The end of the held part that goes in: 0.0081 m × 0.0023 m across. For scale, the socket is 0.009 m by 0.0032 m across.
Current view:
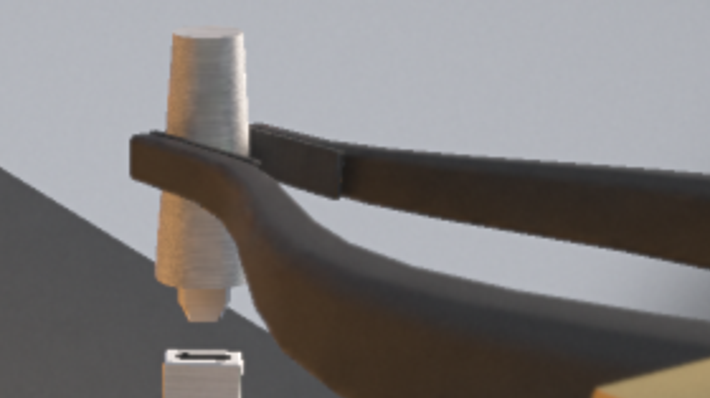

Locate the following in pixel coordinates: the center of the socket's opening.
x=203, y=356

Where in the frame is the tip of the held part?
x=204, y=320

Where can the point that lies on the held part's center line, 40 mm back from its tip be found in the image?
x=207, y=51

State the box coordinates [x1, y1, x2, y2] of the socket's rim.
[174, 352, 231, 360]

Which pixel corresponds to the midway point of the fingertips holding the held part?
x=192, y=148

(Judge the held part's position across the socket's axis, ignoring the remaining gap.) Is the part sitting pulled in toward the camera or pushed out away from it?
Pushed out away from the camera, 3 mm.

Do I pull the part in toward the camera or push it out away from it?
Pull it in toward the camera, 3 mm.

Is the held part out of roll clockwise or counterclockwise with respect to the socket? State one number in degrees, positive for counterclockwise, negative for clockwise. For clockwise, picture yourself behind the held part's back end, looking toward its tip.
4

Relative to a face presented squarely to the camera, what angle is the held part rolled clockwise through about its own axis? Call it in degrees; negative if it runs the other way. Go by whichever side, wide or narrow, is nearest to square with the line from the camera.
-4

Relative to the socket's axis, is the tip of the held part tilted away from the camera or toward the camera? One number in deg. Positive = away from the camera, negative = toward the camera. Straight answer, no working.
5

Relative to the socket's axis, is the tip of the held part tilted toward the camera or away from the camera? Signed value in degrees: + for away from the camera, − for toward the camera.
5

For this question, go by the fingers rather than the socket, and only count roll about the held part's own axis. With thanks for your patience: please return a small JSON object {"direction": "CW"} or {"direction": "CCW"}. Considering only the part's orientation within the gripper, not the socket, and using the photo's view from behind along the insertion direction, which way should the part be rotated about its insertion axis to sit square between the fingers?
{"direction": "CCW"}

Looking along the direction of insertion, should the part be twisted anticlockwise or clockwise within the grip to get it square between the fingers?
anticlockwise
